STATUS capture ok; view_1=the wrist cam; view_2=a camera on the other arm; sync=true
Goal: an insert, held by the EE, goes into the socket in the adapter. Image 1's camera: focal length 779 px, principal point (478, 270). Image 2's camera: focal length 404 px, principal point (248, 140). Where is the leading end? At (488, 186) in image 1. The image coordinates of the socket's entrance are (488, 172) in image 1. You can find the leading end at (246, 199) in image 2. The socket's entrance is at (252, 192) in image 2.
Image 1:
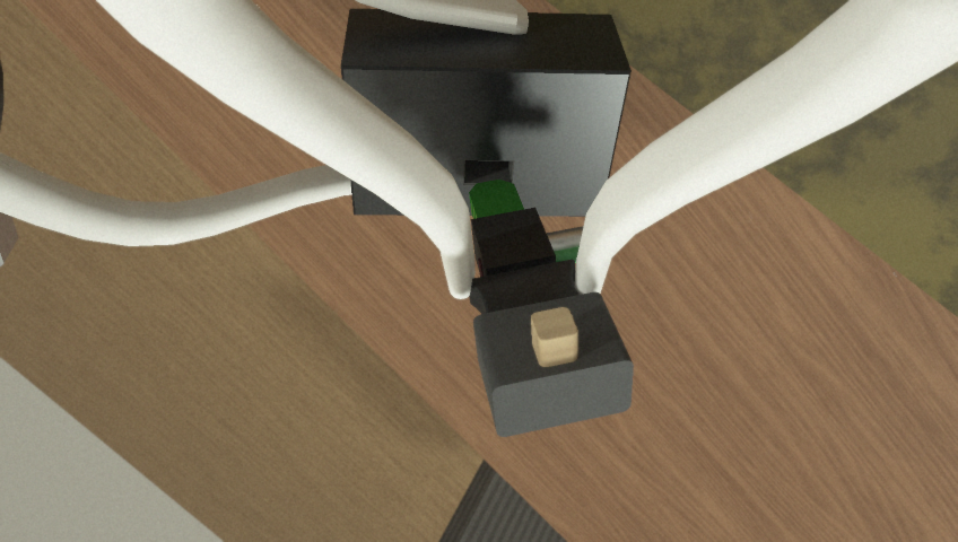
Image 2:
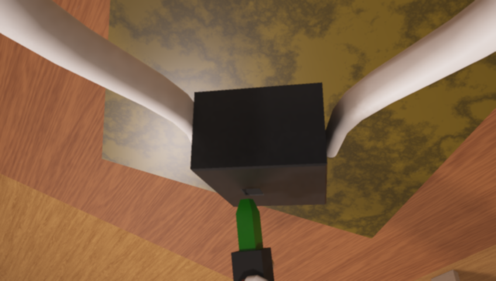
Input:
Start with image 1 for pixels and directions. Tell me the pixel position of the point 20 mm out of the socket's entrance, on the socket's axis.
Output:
(495, 256)
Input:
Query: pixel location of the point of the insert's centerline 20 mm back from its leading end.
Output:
(515, 263)
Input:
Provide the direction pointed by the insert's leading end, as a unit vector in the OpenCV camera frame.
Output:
[-0.19, -0.64, 0.75]
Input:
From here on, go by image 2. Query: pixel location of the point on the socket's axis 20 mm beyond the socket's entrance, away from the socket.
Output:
(252, 273)
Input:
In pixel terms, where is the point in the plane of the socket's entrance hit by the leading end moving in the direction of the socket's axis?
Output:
(246, 192)
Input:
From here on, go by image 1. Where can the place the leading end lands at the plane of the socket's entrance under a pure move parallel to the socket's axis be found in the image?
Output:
(487, 180)
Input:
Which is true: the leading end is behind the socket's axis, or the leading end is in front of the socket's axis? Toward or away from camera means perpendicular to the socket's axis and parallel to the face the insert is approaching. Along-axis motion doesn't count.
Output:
behind
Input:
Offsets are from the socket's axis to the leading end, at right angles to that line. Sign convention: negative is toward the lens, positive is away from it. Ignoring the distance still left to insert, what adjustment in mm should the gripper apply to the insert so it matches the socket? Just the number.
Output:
-1.5
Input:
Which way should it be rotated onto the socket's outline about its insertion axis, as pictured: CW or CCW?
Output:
CW
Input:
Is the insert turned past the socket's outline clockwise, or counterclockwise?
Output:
counterclockwise
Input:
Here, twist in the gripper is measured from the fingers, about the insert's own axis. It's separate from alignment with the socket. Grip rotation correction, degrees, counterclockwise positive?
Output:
-5°
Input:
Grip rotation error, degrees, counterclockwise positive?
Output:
+5°
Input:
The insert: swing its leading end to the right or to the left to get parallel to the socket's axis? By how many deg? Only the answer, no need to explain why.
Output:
9° right
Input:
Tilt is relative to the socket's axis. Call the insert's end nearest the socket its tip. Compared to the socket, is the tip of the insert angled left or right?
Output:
Left.
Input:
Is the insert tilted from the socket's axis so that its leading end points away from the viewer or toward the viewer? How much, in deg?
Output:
4° away
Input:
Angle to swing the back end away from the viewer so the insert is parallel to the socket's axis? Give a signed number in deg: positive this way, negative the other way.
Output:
+4
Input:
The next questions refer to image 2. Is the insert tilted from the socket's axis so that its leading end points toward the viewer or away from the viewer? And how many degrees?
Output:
7° toward
